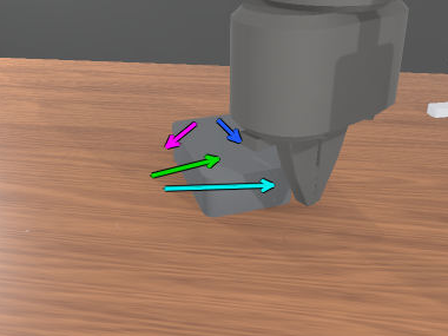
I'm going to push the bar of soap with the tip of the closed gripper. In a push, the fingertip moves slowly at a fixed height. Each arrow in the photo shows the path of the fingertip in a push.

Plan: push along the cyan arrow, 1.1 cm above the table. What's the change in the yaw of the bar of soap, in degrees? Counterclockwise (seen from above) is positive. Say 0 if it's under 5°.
48
